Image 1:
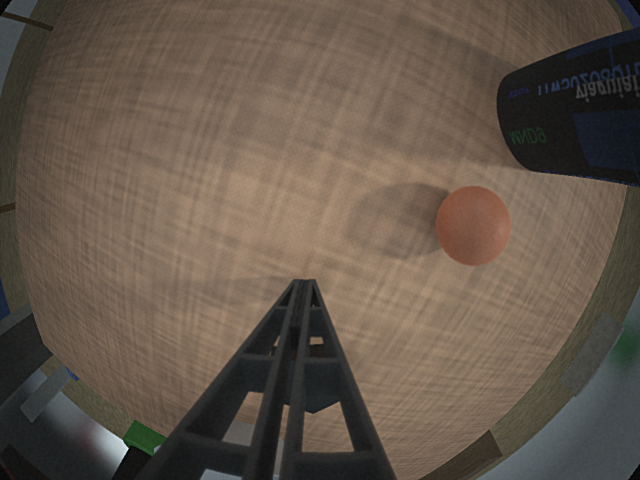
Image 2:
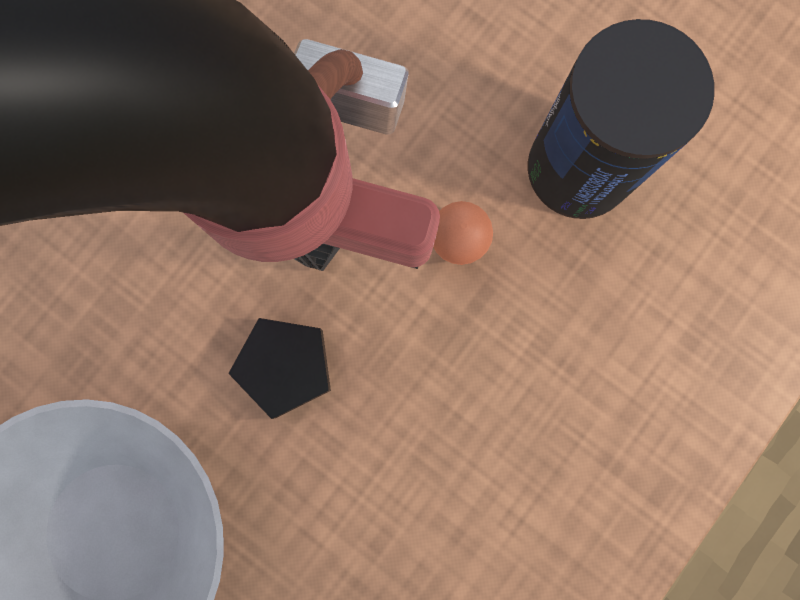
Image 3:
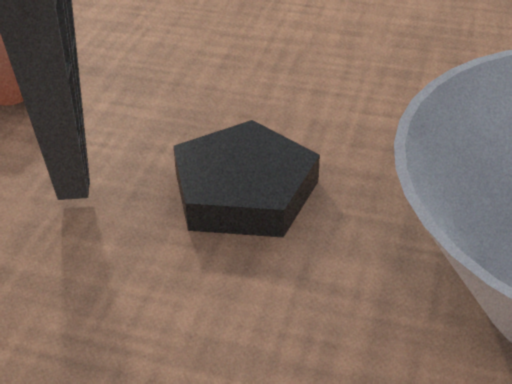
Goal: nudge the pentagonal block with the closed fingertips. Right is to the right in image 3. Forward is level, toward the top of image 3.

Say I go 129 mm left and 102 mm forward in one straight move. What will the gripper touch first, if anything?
The can
